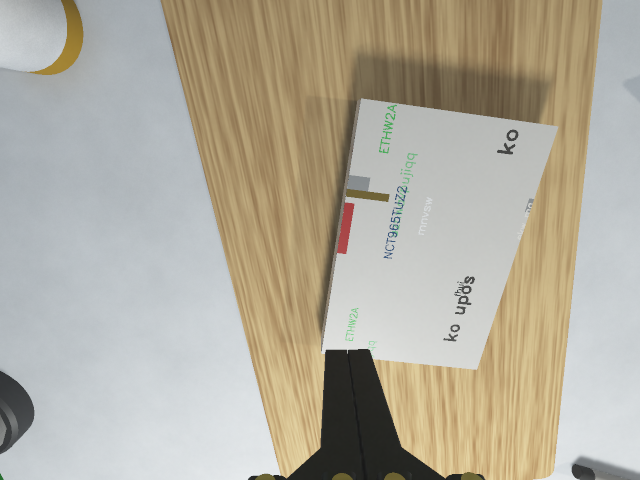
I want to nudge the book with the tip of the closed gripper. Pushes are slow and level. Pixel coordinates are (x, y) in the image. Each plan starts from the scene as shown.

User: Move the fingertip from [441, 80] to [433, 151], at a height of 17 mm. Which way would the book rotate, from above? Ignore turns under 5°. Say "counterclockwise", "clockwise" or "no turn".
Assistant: no turn

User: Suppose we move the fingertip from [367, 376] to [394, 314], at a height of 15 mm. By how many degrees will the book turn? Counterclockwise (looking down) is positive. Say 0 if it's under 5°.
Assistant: 0

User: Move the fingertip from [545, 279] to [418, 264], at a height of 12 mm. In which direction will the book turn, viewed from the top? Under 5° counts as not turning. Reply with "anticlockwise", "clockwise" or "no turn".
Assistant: clockwise
